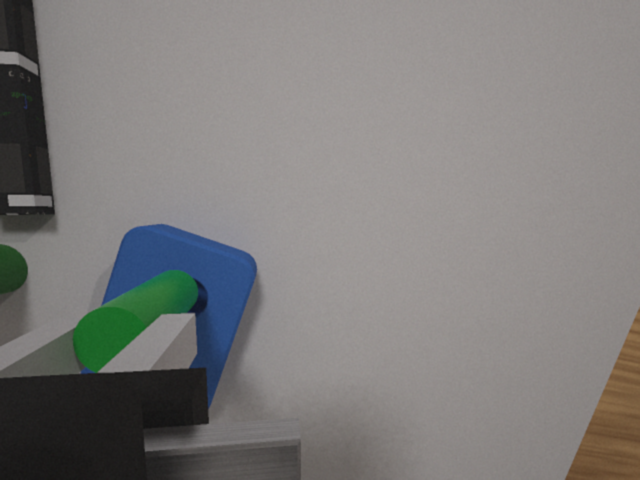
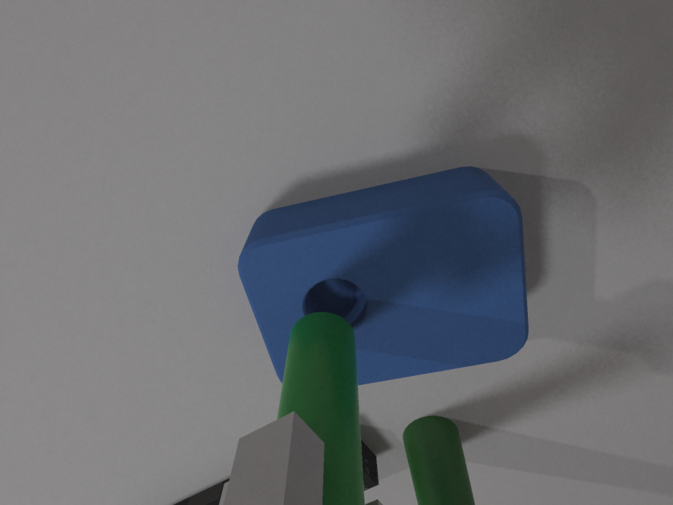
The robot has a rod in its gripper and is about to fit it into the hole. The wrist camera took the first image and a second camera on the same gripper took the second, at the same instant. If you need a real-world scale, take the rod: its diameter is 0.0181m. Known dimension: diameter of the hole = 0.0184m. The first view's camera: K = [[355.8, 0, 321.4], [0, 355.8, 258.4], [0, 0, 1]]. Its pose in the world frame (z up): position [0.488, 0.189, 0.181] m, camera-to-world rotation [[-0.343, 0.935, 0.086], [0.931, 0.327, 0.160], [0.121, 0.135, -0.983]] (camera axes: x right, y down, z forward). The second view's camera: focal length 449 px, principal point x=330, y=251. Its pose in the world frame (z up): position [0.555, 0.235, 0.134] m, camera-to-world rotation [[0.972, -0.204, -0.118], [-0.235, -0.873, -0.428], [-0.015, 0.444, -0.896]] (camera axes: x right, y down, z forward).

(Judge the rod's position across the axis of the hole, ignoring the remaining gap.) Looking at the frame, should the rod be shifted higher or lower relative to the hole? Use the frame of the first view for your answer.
Lower
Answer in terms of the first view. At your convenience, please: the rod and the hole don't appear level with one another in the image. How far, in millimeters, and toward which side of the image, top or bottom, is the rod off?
Toward the top, 5.3 mm
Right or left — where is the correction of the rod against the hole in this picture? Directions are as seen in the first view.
Right
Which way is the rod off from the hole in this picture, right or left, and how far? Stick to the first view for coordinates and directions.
Left, 1.4 mm
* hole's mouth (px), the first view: x=185, y=298
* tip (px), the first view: x=174, y=291
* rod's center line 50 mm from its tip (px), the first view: x=121, y=334
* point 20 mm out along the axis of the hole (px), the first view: x=172, y=311
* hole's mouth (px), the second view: x=335, y=306
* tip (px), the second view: x=322, y=339
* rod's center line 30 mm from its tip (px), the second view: x=318, y=425
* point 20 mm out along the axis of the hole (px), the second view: x=335, y=350
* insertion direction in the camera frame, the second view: [0.02, -0.44, 0.90]
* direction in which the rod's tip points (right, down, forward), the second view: [0.02, -0.44, 0.90]
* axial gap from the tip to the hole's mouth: 9.9 mm
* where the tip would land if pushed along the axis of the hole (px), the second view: x=323, y=318
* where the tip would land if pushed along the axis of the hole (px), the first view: x=181, y=286
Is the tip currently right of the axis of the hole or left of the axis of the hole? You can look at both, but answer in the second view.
left
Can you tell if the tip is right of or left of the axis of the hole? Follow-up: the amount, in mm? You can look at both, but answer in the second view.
left, 3.5 mm
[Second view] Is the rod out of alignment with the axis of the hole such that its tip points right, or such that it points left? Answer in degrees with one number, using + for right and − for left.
0
